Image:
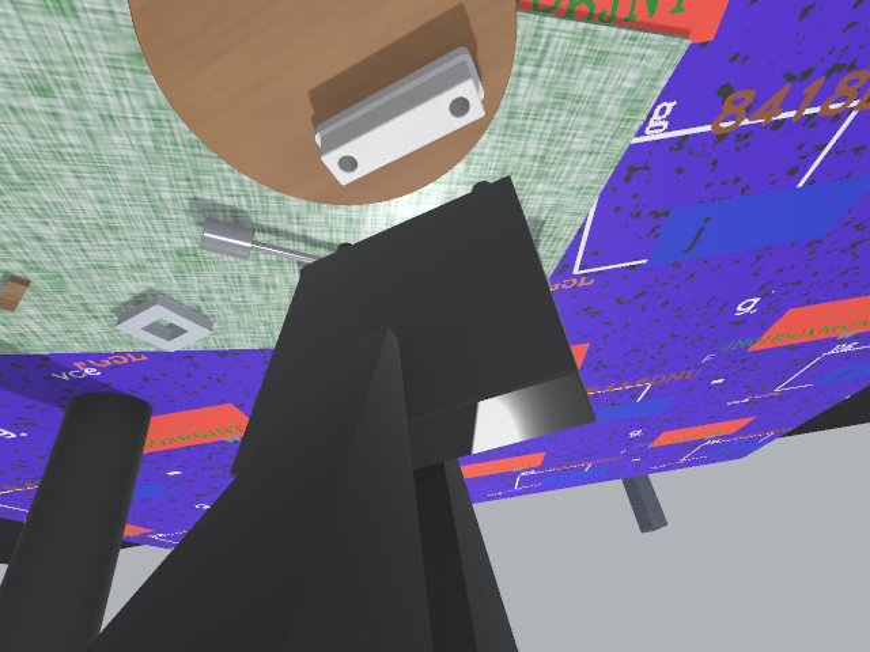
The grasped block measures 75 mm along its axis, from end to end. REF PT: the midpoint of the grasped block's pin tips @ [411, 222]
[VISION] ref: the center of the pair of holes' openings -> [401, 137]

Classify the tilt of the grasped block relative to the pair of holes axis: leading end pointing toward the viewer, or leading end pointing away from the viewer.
away
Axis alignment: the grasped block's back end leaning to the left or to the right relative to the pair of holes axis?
left
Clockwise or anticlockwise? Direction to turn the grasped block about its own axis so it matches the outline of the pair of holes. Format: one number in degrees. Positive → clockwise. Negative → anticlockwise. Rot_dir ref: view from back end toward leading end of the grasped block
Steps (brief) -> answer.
Across its leading end, its midline runs from [338, 254] to [493, 186]
Matched to the pair of holes, that would run from [338, 254] to [493, 186]
So it's rolled about 0°
=> 0
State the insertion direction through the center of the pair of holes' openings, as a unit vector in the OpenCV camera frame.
[-0.14, -0.82, 0.55]
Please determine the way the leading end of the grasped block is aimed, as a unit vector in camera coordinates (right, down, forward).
[-0.02, -0.67, 0.74]
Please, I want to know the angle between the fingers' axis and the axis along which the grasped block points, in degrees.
0
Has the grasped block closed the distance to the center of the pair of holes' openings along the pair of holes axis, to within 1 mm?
no
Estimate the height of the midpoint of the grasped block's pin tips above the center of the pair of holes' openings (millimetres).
44.3
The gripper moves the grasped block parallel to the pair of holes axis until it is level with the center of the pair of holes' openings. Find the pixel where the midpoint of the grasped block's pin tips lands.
[397, 134]
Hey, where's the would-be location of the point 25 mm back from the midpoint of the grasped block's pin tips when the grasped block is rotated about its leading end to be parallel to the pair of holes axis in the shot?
[422, 289]
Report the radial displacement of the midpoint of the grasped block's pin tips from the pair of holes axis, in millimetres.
1.6
